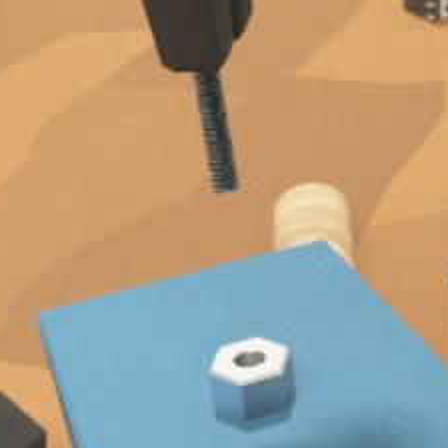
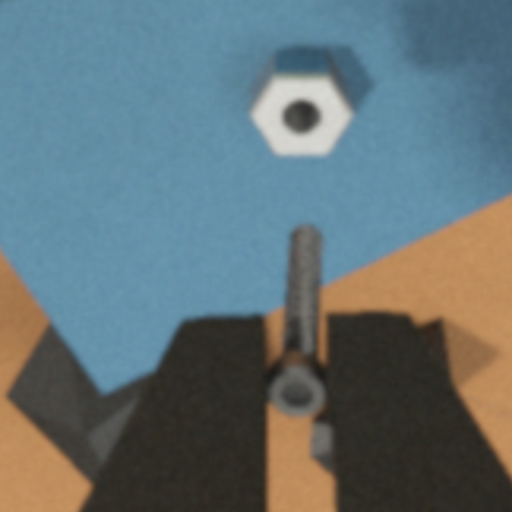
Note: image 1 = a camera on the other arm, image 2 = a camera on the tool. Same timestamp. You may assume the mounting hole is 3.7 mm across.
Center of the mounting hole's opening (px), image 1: [249, 358]
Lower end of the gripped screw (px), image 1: [226, 189]
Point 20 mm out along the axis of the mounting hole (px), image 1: [224, 197]
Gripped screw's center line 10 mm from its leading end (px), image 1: [210, 94]
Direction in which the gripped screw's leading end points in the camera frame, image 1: [0.12, 0.87, 0.48]
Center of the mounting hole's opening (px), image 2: [301, 117]
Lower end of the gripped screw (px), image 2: [306, 237]
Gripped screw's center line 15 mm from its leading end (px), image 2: [299, 352]
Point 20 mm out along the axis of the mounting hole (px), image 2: [307, 234]
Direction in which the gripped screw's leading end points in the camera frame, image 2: [0.07, -0.36, 0.93]
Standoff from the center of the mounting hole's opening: 20.9 mm
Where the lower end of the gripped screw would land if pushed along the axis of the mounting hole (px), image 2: [300, 114]
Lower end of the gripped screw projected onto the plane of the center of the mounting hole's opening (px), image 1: [251, 357]
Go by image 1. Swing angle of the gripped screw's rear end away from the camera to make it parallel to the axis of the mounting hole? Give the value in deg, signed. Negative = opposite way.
-3.9
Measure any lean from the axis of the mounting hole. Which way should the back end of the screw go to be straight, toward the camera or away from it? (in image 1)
Toward the camera, by 3.9°.
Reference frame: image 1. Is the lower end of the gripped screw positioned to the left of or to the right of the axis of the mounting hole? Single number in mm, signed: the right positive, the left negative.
+0.3
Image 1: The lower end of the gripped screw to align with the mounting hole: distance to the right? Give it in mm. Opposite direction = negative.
-0.3
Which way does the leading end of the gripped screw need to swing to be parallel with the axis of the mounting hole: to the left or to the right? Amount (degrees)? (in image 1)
Left, 0.9 degrees
